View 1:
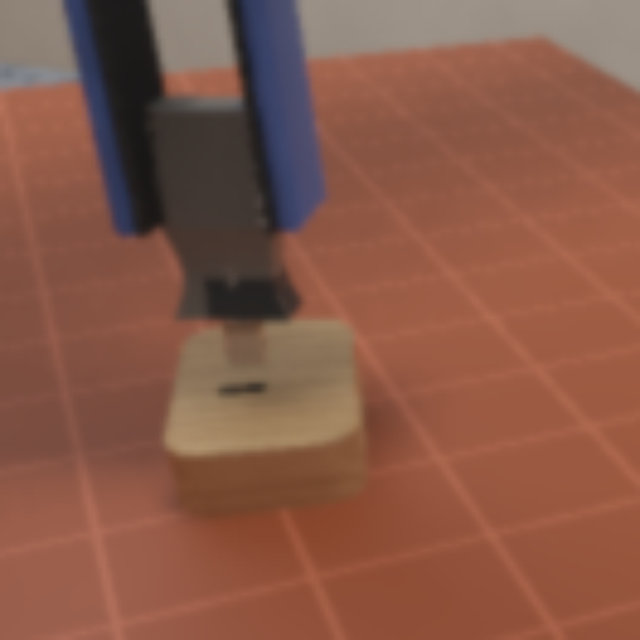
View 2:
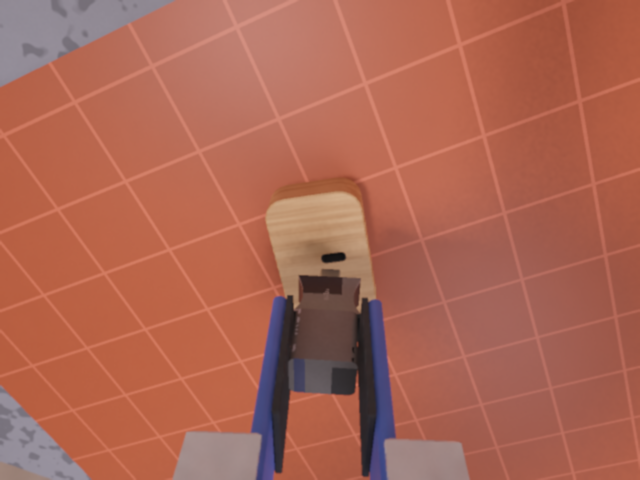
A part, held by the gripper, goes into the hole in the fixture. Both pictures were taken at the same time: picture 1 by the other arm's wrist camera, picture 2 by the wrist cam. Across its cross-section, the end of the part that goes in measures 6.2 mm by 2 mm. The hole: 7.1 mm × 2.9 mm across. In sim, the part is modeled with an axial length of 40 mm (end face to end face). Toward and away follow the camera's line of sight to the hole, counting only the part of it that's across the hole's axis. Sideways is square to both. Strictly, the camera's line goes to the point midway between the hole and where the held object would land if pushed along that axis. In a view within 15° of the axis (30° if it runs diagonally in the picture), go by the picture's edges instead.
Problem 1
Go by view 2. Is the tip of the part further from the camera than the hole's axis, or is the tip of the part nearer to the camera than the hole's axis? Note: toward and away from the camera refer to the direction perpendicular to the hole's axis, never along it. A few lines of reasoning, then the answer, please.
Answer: View 2: leading end at (330, 271), hole at (333, 257)
View 1: leading end at (248, 363), hole at (242, 389)
Let g be the gap along the axis, d the offset away from view 2's camera, and s the offset to the right in view 2
s ≈ -0.7 mm
In view 2 it looks 4.2 mm out along the axis: 0.52 g + 0.85 d = 4.2
In view 1 it looks 3.9 mm out along the axis: 0.91 g + 0.39 d + 0.13 s = 3.9
Solving: g = 3.1 mm, d = 3.1 mm
So: Further
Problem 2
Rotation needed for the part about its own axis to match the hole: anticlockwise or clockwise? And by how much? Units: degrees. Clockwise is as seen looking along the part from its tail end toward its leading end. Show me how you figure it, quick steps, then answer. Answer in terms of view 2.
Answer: Across its leading end, its midline runs from (320, 271) to (341, 272)
Matched to the hole, that would run from (320, 272) to (340, 270)
So it's rolled about 11° clockwise
So: 11° anticlockwise
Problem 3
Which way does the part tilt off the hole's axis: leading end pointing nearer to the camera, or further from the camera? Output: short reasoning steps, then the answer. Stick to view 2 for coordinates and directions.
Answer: Leading end at (330, 271)
30 mm back along its center line: (324, 345)
If it were straight, that would be at (327, 338)
The difference has a component of 8.0 px further from the camera
At about 3.13 px/mm, that's 8.0 / 3.13 = 2.6 mm
Its tail end leans asin(2.6 / 30) = 5° that way, so its leading end points nearer to the camera
So: Nearer
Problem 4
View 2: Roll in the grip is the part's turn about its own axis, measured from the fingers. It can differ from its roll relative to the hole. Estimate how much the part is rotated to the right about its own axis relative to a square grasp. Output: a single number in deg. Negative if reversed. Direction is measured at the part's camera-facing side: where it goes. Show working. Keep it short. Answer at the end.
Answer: Across its leading end, its midline runs from (320, 271) to (341, 272)
Square in the fingers, that would run from (320, 271) to (341, 272)
So it's rolled about 0°
So: 0
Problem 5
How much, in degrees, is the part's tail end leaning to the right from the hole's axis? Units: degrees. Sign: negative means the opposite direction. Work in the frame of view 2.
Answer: -1
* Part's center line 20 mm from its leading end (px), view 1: (229, 238)
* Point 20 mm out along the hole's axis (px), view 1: (218, 268)
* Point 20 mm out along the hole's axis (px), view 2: (331, 296)
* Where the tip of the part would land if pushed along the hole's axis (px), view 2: (330, 266)
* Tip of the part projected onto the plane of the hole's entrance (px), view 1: (251, 380)
